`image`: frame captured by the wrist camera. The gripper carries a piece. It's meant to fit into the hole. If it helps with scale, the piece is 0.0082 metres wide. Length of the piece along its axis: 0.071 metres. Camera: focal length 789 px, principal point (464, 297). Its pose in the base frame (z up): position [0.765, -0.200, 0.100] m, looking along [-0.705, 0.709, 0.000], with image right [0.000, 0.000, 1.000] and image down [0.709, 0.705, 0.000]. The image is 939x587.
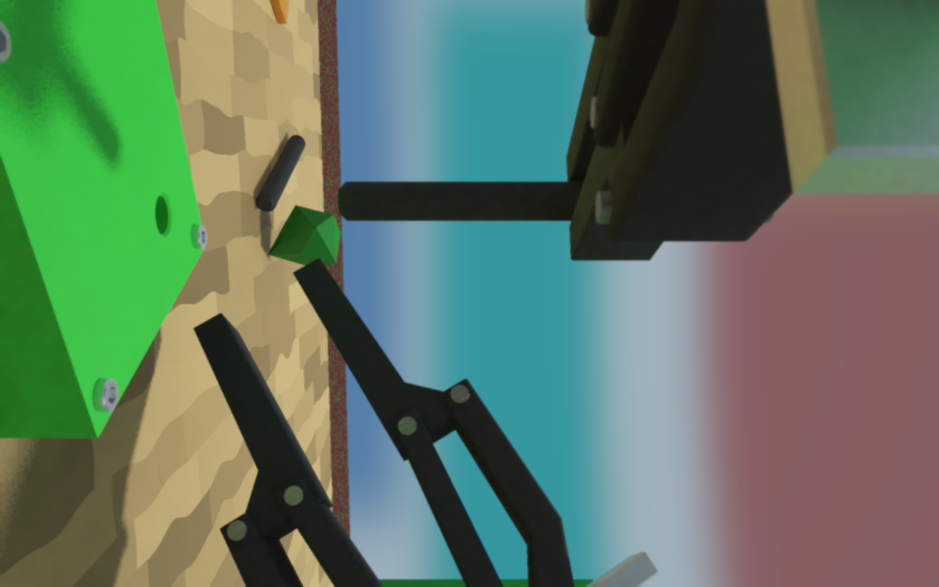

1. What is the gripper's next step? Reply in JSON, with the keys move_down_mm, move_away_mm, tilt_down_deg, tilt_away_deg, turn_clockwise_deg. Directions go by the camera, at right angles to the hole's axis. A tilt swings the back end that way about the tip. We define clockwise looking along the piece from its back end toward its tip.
{"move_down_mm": 3.0, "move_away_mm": 8.0, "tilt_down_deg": 0, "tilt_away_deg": 0, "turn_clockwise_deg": 0}
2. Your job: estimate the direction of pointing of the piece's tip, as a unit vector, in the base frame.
[0.00, 0.00, -1.00]
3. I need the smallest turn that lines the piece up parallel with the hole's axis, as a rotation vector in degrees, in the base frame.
[0, 0, 0]
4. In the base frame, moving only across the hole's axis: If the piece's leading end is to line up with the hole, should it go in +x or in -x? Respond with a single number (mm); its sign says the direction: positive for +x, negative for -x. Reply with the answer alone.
-4.4
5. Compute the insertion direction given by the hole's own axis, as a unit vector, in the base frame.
[0.00, 0.00, -1.00]
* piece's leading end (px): (339, 201)
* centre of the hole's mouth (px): (163, 215)
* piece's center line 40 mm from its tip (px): (530, 201)
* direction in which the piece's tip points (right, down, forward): [-1.00, 0.00, 0.00]
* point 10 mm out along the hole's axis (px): (209, 215)
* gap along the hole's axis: 40.1 mm
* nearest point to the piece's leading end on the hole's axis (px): (345, 215)
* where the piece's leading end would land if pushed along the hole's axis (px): (148, 201)
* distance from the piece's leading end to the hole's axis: 8.5 mm
